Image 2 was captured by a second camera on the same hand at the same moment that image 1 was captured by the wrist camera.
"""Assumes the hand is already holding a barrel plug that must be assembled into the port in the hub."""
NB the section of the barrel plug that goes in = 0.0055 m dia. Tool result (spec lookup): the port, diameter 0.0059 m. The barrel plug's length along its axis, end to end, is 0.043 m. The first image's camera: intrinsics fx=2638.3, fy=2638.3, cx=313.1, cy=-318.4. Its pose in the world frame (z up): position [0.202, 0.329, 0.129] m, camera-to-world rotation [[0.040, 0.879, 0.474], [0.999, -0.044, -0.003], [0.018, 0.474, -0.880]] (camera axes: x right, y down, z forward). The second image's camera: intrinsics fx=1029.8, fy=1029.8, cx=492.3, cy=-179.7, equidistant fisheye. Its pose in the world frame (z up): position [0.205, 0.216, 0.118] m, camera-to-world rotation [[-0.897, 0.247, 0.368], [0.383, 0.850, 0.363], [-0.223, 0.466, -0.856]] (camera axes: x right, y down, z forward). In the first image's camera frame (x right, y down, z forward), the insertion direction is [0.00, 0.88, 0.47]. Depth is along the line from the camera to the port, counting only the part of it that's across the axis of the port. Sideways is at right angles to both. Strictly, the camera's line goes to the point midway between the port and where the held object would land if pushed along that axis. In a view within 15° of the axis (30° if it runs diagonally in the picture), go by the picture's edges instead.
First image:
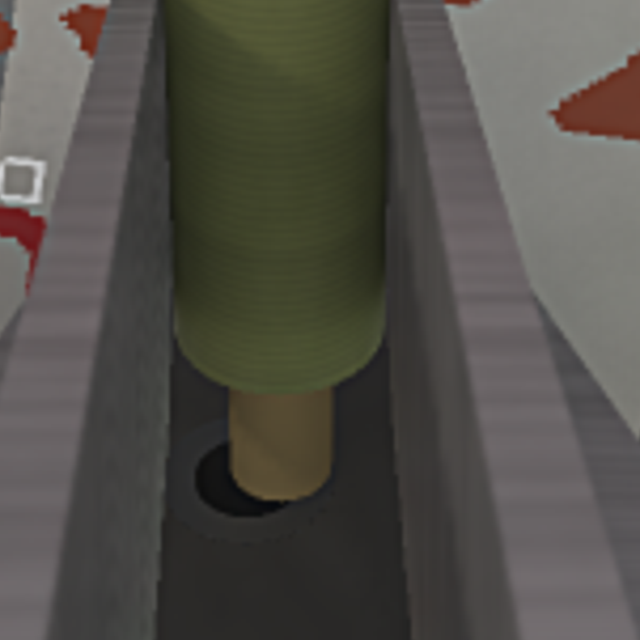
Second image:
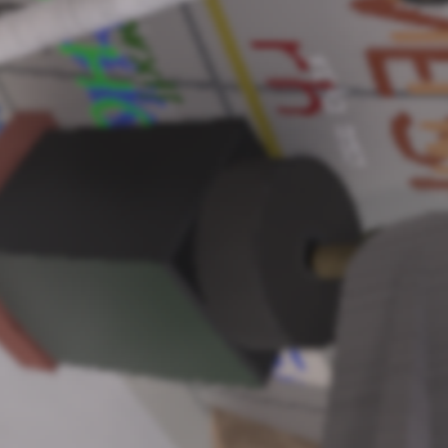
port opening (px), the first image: [247, 477]
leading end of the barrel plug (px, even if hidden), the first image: [281, 474]
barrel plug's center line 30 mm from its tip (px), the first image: [276, 23]
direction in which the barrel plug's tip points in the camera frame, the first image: [0.00, 0.88, 0.47]
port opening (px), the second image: [313, 254]
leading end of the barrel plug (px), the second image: [319, 261]
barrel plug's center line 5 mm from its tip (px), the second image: [344, 261]
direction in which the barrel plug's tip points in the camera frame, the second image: [-0.91, 0.21, 0.35]
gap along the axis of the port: 0 mm
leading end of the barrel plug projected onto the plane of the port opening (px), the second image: [318, 261]
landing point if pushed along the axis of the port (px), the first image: [281, 476]

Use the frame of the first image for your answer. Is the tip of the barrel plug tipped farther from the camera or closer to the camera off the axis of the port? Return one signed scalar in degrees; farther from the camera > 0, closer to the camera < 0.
0

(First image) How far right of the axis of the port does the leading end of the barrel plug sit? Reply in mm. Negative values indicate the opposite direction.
2

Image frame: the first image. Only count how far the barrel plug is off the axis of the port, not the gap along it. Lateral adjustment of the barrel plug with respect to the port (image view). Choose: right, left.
Left
